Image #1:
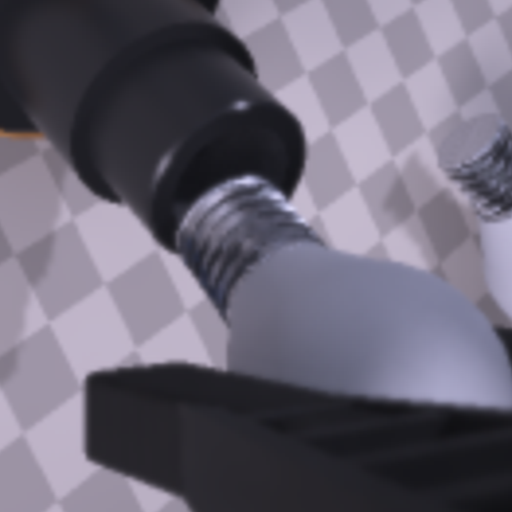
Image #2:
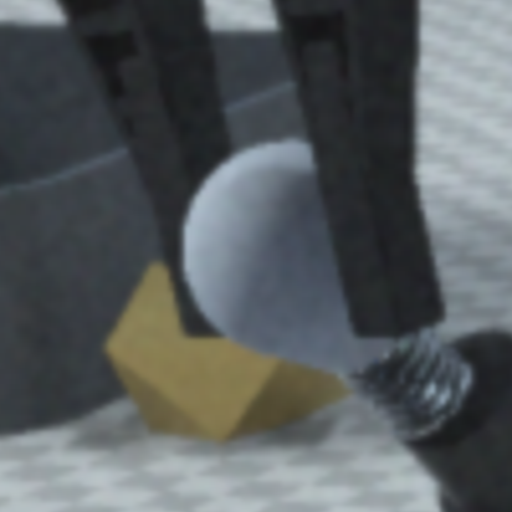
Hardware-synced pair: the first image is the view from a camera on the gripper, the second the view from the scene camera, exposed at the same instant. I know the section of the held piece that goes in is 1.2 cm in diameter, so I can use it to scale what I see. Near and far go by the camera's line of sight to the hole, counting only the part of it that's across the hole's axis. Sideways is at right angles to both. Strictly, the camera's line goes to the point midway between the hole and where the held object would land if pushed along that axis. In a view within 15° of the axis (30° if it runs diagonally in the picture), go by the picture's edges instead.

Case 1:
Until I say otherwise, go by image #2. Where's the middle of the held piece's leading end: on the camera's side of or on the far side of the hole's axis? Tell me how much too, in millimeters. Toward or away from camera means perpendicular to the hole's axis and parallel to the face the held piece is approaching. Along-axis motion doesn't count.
Camera's side, 1.5 mm
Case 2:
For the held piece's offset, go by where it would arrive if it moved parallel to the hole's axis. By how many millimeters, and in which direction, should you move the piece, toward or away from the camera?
1.5 mm away from the camera
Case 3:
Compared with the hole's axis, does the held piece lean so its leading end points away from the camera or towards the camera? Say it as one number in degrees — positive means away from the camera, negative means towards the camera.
-5
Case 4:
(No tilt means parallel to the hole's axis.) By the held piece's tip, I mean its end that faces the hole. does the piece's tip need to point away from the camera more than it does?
yes
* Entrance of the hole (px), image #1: (231, 183)
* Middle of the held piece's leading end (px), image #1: (229, 224)
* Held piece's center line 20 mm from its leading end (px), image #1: (330, 355)
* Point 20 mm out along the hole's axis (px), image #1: (350, 307)
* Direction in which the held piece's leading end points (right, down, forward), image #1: [-0.46, -0.48, 0.75]
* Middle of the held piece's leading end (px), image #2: (432, 402)
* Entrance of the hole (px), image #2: (457, 387)
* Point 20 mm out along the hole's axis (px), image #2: (361, 274)
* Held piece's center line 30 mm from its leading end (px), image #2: (270, 229)
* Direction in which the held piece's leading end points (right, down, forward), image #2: [0.60, 0.57, 0.56]
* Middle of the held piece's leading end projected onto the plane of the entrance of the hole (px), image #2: (440, 411)
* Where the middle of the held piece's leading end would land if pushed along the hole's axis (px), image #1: (220, 214)
